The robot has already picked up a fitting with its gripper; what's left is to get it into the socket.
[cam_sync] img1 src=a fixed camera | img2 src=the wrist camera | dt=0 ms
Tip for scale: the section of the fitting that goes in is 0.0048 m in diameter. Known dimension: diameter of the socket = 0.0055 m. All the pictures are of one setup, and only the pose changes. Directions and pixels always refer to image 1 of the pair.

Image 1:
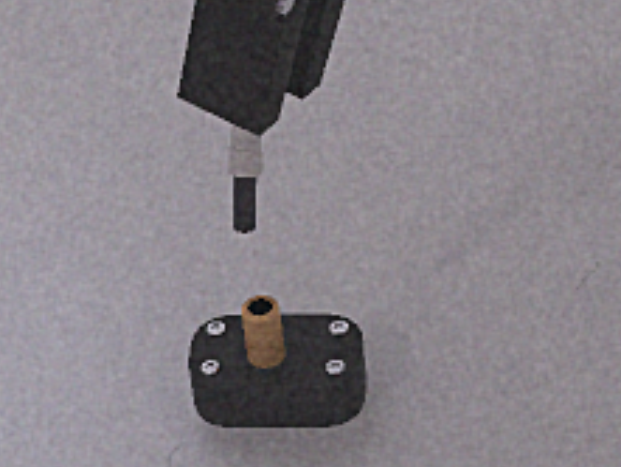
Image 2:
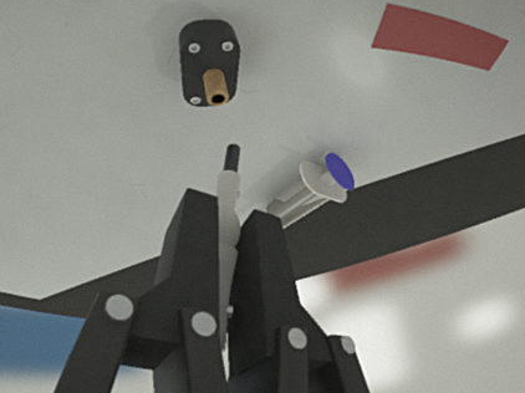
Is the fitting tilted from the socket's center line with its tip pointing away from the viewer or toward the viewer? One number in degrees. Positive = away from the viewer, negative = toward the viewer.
-14
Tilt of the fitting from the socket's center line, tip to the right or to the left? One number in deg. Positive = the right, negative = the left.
-8

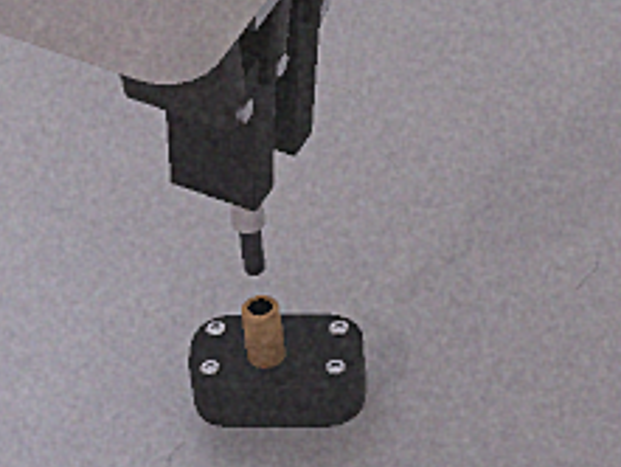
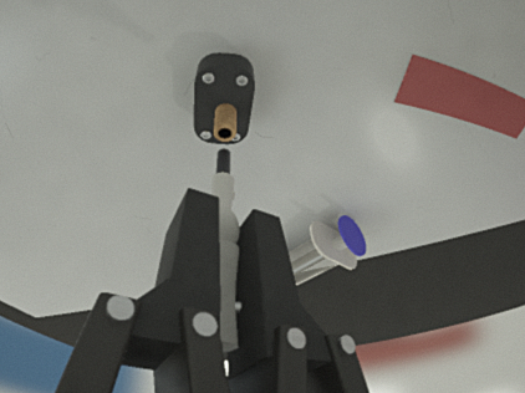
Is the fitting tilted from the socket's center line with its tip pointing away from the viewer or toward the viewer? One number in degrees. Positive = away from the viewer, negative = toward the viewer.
0
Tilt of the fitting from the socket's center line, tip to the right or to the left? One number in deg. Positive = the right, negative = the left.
0
